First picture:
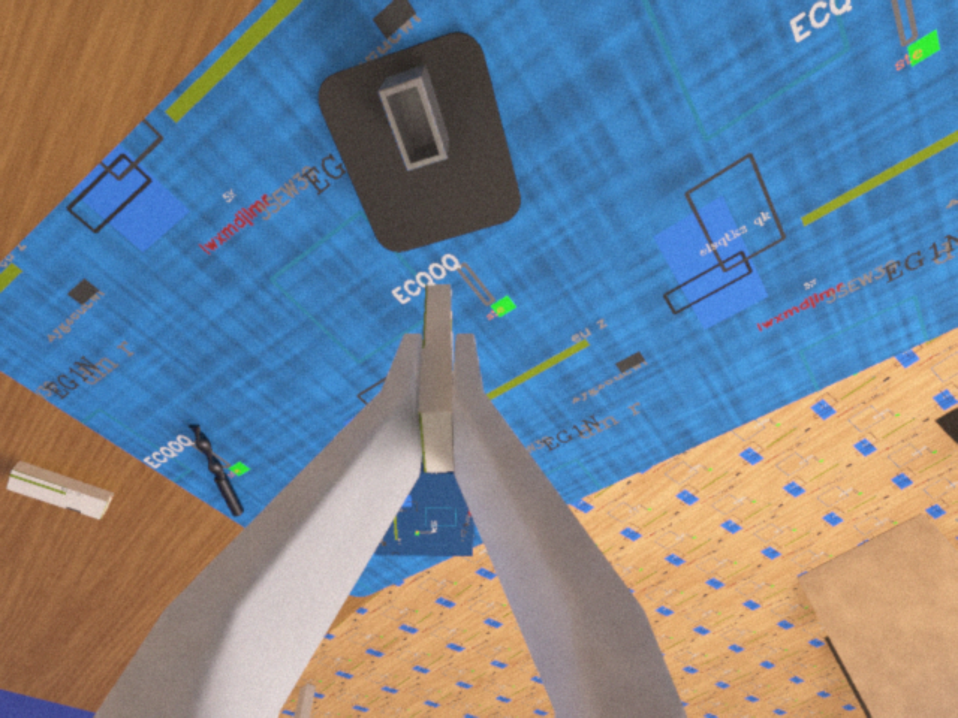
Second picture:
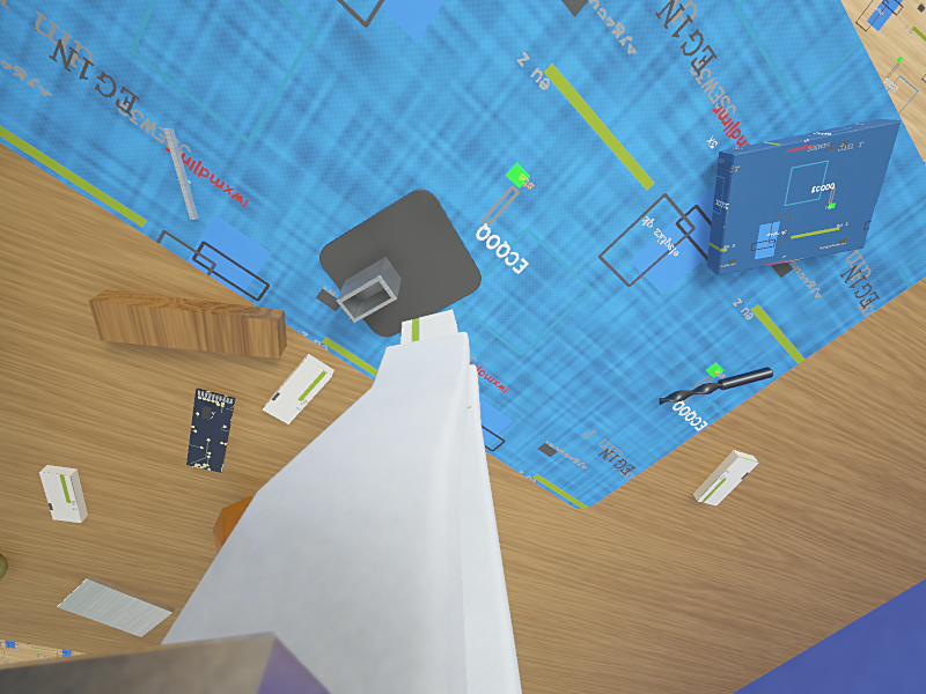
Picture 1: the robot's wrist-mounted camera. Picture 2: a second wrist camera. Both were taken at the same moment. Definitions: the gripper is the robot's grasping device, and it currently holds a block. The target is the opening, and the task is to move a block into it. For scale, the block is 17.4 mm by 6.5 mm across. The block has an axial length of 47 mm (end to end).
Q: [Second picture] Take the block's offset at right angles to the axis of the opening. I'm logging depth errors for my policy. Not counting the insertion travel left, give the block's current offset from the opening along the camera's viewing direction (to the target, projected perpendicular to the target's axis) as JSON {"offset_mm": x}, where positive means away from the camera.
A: {"offset_mm": -24}

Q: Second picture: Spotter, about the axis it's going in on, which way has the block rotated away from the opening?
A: Clockwise

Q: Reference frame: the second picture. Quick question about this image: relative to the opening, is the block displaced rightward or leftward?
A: It's displaced rightward.

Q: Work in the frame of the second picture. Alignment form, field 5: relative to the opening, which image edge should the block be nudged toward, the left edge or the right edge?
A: Left edge
